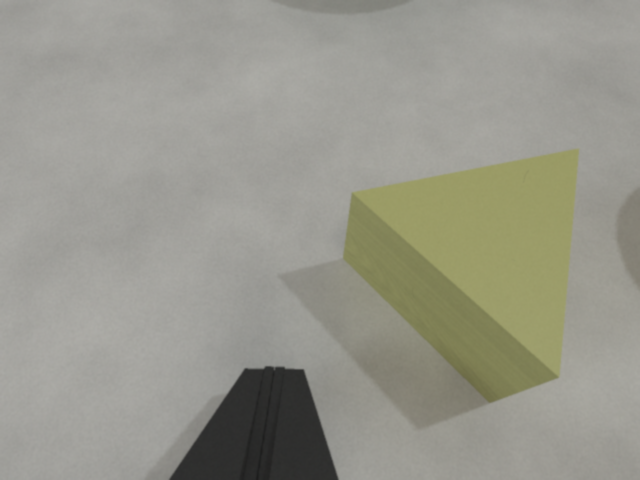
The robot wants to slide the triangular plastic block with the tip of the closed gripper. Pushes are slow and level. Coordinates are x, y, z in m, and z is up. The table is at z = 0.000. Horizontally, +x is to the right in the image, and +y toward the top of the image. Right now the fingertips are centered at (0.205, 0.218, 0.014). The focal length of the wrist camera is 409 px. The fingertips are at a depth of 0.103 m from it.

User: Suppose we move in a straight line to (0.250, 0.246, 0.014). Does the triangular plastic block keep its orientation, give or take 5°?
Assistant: Yes.

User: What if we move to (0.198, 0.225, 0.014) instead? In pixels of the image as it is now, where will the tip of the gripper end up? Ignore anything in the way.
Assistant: (250, 356)

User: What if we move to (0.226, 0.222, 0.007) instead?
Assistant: (355, 375)
